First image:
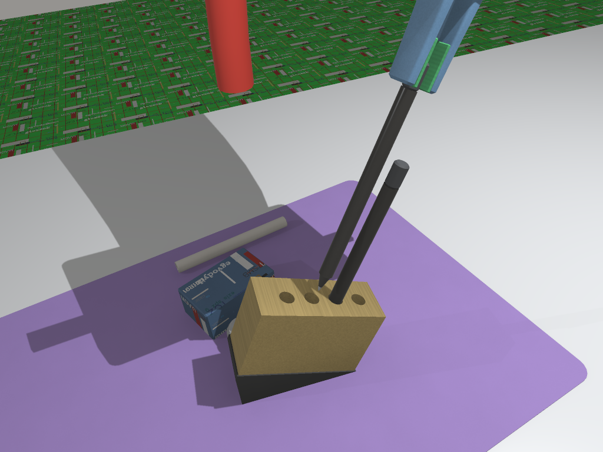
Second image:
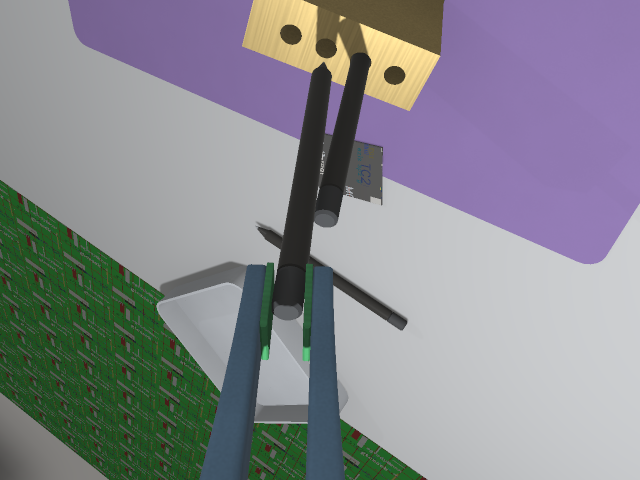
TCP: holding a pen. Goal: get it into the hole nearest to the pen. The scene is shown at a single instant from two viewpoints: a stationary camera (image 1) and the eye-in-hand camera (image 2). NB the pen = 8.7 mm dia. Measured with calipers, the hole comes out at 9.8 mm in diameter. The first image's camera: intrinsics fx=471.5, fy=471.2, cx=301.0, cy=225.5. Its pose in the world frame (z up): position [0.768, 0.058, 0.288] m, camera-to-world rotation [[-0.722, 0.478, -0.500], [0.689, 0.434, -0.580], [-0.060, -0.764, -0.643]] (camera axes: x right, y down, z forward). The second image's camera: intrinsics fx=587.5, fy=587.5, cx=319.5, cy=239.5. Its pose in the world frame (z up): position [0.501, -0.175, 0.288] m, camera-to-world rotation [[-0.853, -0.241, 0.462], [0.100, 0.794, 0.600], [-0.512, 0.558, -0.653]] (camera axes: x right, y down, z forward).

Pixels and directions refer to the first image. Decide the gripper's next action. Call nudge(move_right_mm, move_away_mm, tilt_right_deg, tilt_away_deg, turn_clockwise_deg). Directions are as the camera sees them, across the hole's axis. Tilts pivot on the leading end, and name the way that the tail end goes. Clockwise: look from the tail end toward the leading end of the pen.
nudge(-1.7, 0.8, 0, -7, 0)
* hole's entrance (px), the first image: (311, 298)
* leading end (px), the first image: (318, 290)
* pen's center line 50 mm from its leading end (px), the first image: (350, 219)
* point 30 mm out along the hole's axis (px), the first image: (328, 261)
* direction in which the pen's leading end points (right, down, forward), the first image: [-0.34, 0.84, 0.42]
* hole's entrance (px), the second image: (326, 48)
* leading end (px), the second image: (323, 62)
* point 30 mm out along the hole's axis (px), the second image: (314, 86)
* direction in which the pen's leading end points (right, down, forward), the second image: [0.08, -0.69, 0.72]
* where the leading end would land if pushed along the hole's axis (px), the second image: (326, 52)
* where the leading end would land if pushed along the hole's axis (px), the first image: (313, 300)
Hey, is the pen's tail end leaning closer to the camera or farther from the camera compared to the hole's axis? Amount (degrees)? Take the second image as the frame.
closer, 6 degrees
